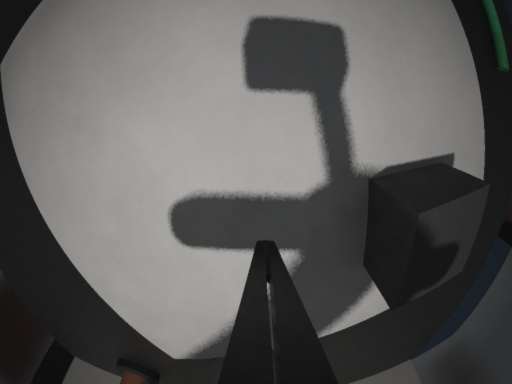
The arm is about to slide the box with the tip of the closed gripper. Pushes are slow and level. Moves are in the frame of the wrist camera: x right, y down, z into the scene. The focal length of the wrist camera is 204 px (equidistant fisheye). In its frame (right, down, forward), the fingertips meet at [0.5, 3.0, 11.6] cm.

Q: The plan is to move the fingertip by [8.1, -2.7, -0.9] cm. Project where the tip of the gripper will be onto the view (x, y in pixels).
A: [393, 196]

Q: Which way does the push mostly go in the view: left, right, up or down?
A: right

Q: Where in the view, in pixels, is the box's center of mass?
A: [425, 231]

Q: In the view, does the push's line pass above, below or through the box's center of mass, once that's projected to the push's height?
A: Above it

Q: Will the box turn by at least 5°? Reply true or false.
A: true
